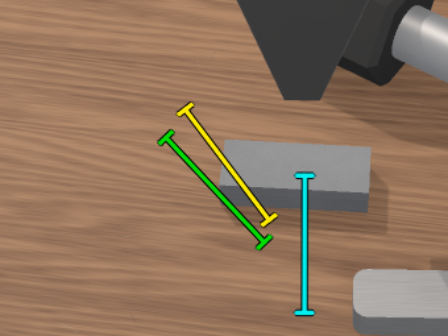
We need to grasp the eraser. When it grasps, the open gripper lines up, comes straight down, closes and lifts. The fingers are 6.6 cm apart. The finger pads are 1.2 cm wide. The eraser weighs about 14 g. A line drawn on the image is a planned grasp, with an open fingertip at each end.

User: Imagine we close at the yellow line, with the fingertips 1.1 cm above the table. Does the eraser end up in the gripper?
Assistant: No.
